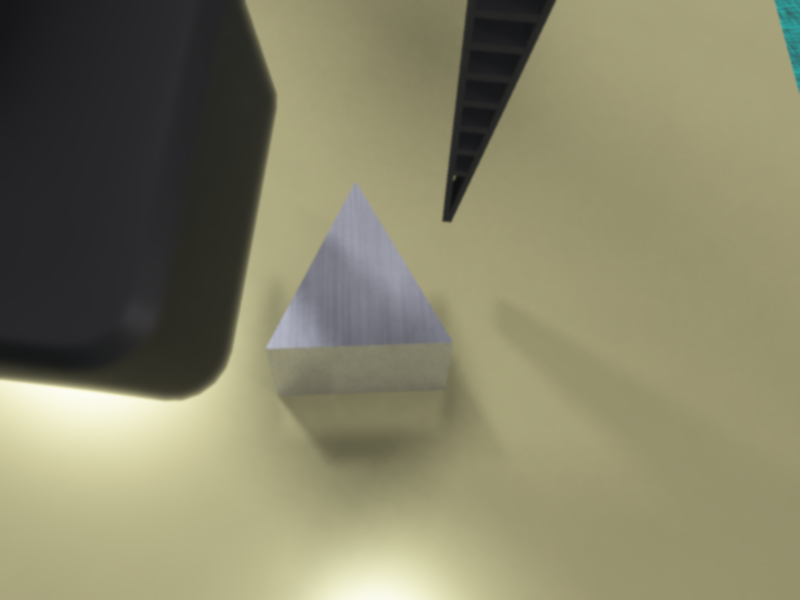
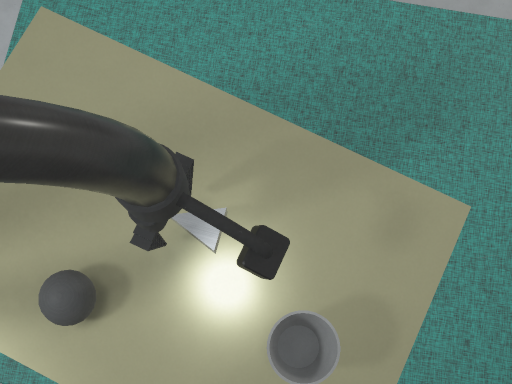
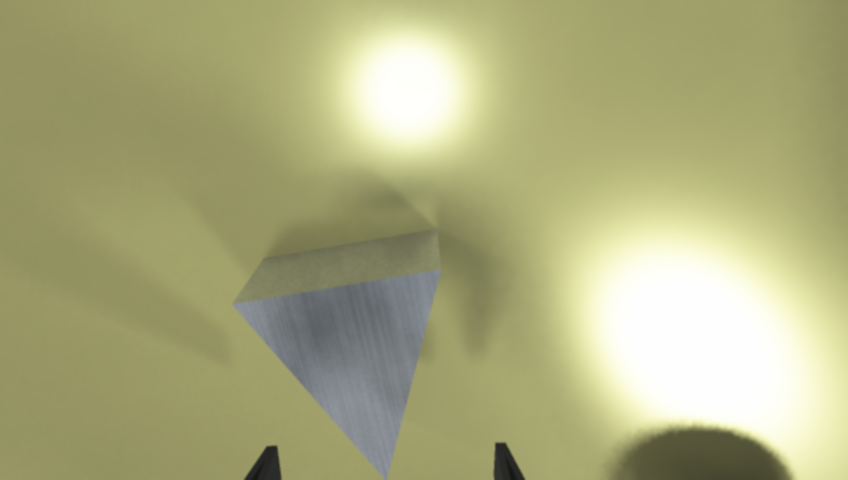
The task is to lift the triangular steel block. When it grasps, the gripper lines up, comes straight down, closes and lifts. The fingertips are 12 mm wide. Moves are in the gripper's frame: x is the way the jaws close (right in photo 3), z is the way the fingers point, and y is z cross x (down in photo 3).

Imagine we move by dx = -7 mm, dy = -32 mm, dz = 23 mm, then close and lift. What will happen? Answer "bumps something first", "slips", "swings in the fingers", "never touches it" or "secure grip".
secure grip
